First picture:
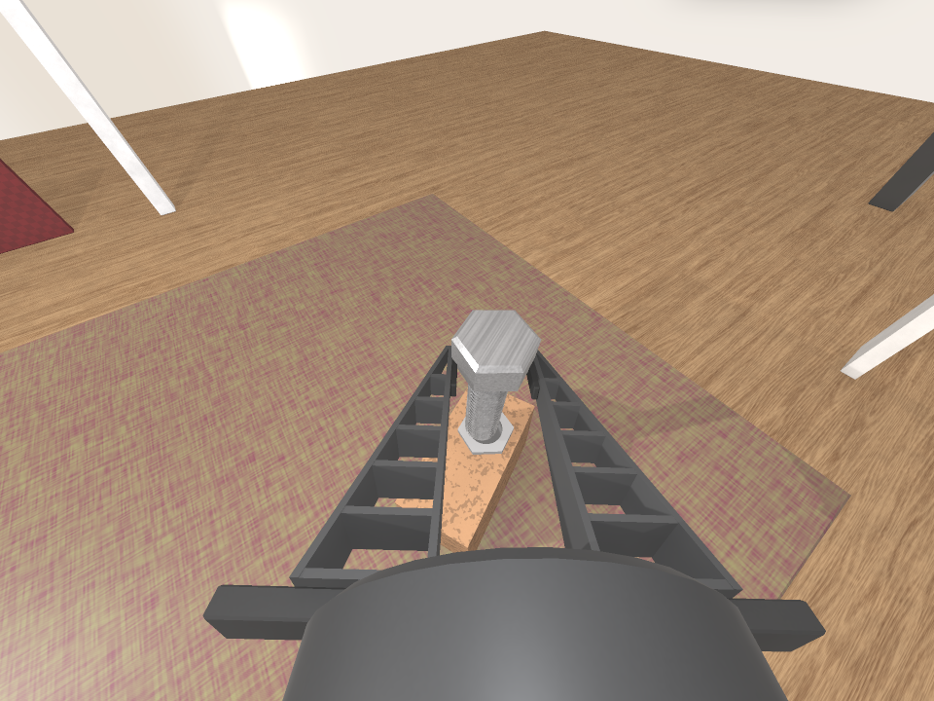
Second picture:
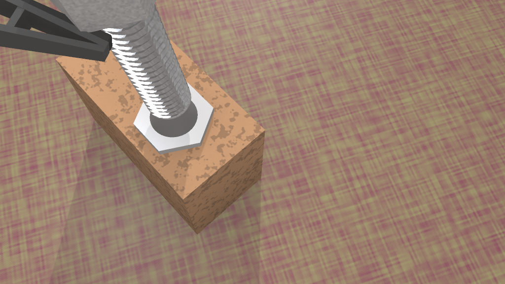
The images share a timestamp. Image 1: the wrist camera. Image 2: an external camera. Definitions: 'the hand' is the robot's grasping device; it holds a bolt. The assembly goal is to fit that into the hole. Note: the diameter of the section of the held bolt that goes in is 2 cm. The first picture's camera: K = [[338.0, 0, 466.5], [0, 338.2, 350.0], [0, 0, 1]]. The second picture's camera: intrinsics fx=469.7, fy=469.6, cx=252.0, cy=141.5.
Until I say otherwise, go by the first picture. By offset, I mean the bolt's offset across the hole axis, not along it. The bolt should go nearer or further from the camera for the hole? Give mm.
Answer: Further, 2.2 mm.

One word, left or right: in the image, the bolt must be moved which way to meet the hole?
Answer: right

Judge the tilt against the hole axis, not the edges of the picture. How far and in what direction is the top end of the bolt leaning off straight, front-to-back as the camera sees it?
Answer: 3° toward the camera

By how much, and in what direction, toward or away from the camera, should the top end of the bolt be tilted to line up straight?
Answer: 3° away from the camera

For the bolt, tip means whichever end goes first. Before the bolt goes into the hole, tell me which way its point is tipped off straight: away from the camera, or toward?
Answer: Away

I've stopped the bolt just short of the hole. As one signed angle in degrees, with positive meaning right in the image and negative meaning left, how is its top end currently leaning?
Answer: 4°
